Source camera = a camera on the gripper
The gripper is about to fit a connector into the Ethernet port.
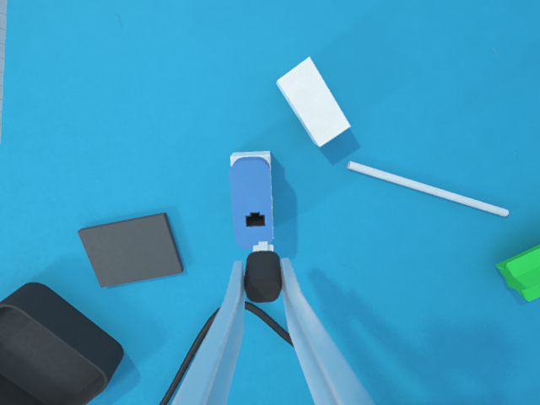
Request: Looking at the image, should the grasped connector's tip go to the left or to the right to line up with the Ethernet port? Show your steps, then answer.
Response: Leading end at (263, 249), Ethernet port at (255, 220)
Gap along the axis ≈ 36.3 mm
Pushed straight in, it lands at (263, 226)
Its miss has a component of 8.9 px to the right
Scale that way ≈ 1.42 px/mm
Offset = 8.9 / 1.42 = 6.3 mm
So: left
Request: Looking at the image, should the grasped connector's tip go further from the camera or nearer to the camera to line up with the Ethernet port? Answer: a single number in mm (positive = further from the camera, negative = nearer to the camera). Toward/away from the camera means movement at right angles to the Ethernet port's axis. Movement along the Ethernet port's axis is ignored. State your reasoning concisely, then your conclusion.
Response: Leading end at (263, 249), Ethernet port at (255, 220)
Gap along the axis ≈ 36.3 mm
Pushed straight in, it lands at (263, 226)
Its miss has a component of 5.4 px further from the camera
Scale that way ≈ 1.32 px/mm
Offset = 5.4 / 1.32 = 4.1 mm
So: -4.1
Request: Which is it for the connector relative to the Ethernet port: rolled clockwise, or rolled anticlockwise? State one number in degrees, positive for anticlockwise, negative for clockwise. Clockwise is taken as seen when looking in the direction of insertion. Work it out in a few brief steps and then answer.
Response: Across its leading end, its midline runs from (253, 250) to (273, 249)
Matched to the Ethernet port, that would run from (253, 250) to (273, 249)
So it's rolled about 0°
So: 0
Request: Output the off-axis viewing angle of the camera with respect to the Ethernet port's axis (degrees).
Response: 21°
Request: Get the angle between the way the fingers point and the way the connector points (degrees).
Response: 2°
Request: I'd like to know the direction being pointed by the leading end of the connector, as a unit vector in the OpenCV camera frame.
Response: [0.00, -0.30, 0.95]
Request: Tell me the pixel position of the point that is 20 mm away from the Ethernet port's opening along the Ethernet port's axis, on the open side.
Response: (254, 232)
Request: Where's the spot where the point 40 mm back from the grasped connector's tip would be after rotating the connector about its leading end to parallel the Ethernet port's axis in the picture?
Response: (262, 288)
